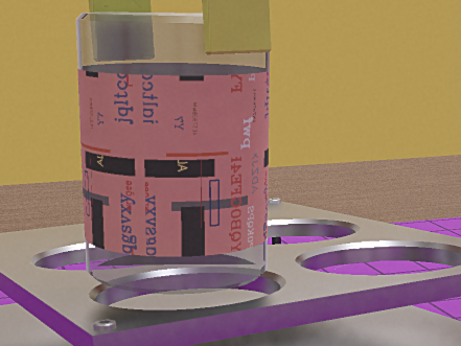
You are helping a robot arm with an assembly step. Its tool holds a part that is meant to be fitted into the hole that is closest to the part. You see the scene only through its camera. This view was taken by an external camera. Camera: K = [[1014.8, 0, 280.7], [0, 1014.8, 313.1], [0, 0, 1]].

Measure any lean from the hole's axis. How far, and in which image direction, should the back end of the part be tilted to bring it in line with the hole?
3.2° to the left
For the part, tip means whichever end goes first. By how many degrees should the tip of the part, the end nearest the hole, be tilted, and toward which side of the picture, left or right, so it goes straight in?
3.2° to the right
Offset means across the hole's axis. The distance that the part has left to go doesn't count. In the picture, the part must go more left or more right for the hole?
More right
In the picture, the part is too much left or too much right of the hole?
Too much left
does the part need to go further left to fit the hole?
no
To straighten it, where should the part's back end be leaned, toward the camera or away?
It should be leaned away from the camera.
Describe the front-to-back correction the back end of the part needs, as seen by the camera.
Leaning away from the camera
